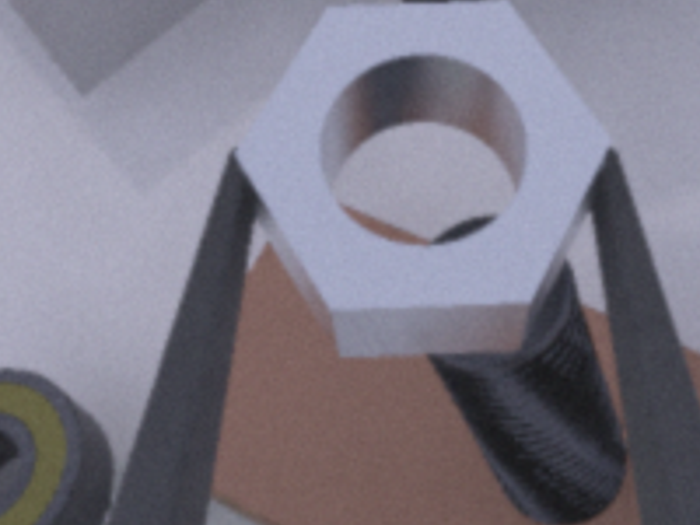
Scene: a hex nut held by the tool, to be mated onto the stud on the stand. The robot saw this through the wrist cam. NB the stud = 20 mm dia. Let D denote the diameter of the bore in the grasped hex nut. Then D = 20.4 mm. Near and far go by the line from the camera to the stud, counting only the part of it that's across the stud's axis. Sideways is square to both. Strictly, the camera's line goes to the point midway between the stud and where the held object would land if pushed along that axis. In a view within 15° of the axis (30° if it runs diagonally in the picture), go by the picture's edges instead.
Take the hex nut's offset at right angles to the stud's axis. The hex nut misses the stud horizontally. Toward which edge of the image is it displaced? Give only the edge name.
left

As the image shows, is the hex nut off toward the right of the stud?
No

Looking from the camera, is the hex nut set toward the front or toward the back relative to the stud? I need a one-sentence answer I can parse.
It is set toward the back.

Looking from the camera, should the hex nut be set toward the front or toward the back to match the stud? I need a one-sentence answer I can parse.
It should be set toward the front.

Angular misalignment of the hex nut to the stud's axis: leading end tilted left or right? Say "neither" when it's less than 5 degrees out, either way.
Left

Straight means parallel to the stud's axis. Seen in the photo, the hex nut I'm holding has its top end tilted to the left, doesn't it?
No

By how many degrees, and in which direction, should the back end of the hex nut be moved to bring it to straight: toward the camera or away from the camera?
12°, away from the camera

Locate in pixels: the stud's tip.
(487, 287)

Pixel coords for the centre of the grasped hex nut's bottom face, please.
(423, 208)

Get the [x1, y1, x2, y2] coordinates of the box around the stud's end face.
[411, 216, 566, 363]

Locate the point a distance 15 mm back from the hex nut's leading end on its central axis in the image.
(423, 154)

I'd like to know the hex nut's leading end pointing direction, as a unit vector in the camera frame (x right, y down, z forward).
[0.00, 0.48, 0.88]

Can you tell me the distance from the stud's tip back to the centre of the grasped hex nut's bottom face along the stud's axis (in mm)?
13.8 mm

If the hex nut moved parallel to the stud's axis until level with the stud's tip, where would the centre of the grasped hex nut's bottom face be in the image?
(449, 263)

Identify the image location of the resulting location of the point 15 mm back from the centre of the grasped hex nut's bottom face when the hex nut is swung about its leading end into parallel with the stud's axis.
(391, 138)

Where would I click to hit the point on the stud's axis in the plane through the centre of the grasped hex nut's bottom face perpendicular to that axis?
(464, 233)
